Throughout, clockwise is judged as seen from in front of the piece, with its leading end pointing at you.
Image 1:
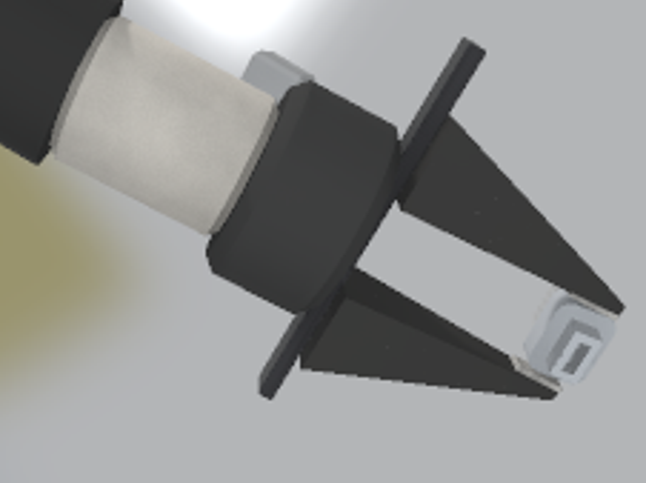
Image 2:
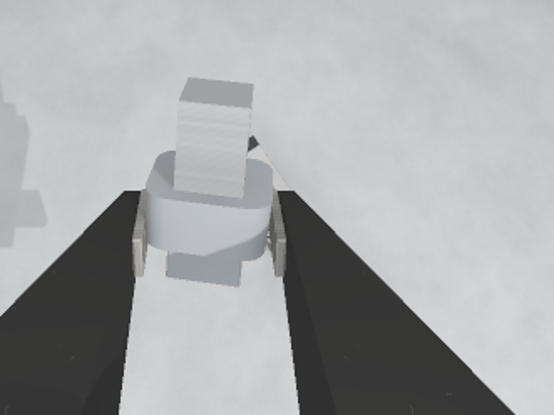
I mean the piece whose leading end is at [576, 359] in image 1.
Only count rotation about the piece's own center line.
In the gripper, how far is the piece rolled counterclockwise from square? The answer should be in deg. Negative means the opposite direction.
+7

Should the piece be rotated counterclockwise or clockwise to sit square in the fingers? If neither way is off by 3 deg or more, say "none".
Clockwise
